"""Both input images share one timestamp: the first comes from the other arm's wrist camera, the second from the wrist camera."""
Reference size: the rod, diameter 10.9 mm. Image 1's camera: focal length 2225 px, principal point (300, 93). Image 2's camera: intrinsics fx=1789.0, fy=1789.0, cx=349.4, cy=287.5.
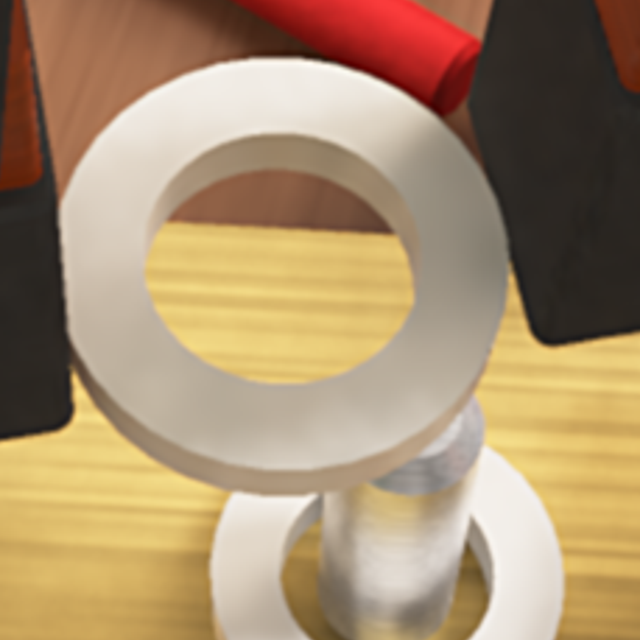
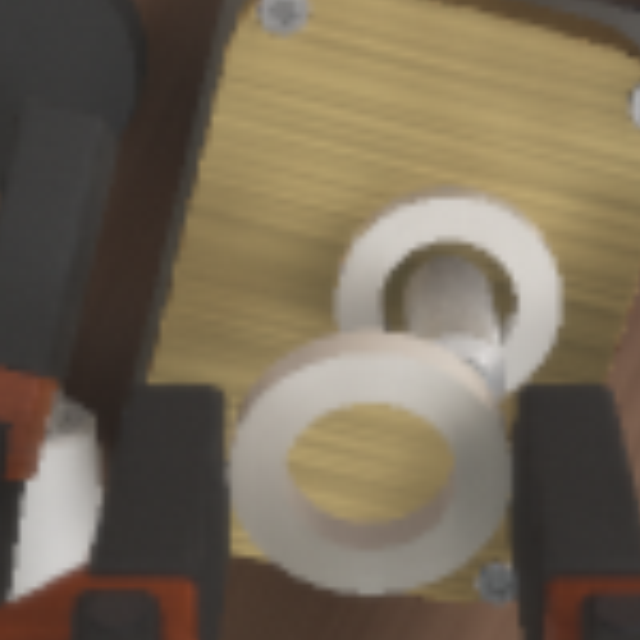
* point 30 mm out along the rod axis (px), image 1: (445, 165)
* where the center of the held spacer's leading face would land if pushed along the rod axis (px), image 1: (272, 427)
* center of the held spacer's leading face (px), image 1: (278, 288)
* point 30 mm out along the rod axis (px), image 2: (472, 511)
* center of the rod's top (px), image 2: (458, 386)
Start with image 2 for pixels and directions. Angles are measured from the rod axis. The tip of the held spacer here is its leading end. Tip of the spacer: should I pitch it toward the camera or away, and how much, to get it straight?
Away, 7°
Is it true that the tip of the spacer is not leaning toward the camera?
No
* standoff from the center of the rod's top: 18.1 mm
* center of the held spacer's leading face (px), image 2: (369, 451)
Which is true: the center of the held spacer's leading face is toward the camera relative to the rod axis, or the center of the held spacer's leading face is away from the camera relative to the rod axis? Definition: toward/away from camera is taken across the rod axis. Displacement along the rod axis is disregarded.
toward
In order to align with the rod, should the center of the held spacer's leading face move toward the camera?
no
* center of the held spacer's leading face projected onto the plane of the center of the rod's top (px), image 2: (369, 381)
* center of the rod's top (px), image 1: (410, 412)
